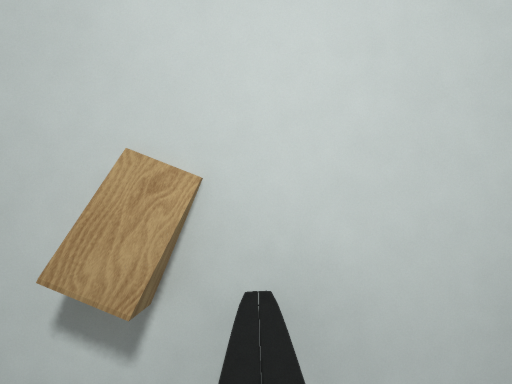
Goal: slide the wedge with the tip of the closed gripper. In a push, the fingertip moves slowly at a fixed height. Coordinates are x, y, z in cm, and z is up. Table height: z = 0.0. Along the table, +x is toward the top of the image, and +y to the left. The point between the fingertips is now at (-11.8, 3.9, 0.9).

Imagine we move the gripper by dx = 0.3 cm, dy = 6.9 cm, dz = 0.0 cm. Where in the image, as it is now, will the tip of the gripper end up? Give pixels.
(106, 286)

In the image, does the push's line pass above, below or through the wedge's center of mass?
Below it

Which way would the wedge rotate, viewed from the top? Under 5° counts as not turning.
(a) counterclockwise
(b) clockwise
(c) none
b
